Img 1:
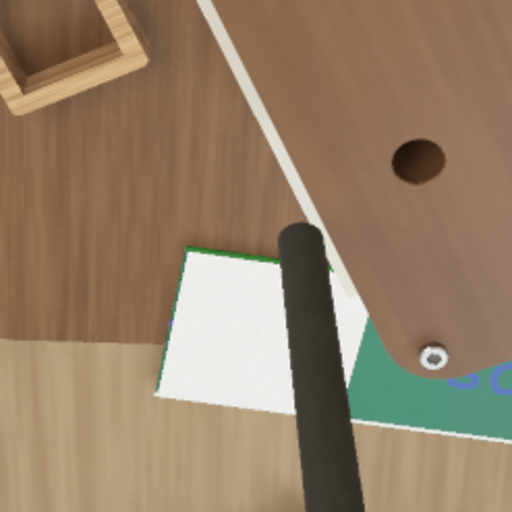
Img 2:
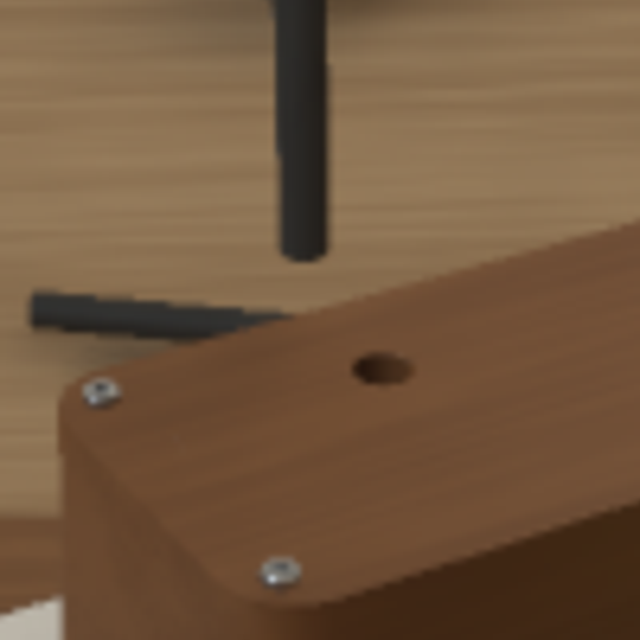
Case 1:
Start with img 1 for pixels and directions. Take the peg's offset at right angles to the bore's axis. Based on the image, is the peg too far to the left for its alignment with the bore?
Yes

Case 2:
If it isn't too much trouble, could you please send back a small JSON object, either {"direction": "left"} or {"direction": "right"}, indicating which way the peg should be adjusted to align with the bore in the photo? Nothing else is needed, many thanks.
{"direction": "right"}

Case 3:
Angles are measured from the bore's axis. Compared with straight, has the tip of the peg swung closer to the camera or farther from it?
closer

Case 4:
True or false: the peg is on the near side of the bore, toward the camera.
False
